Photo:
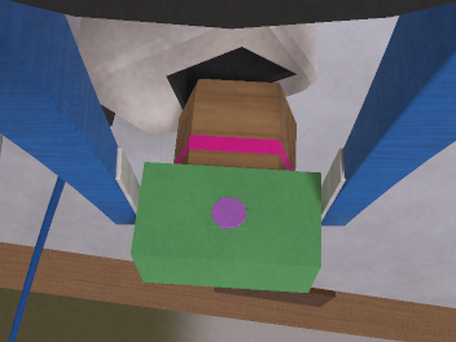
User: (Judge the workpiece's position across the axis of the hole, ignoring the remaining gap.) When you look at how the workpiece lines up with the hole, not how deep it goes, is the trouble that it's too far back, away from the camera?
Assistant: Yes
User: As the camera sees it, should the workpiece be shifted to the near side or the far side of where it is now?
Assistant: the near side
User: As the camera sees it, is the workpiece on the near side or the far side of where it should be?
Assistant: the far side
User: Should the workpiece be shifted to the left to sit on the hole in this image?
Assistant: Yes
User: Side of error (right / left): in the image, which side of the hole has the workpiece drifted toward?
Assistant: Right
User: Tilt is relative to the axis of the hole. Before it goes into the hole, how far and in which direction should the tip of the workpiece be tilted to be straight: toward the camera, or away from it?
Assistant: 8.6° toward the camera
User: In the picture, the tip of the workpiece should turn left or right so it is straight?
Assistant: left
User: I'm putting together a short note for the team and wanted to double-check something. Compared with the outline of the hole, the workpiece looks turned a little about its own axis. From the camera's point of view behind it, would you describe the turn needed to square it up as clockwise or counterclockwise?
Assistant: Counterclockwise
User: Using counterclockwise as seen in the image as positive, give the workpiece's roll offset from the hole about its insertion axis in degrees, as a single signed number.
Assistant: -31.5
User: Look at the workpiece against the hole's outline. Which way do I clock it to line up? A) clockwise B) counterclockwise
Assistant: B
